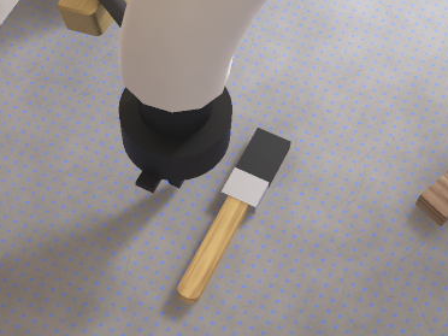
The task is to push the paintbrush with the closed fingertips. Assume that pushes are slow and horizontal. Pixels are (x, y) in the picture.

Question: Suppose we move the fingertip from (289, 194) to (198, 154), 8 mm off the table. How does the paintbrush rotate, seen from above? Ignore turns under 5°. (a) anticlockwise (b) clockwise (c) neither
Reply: a
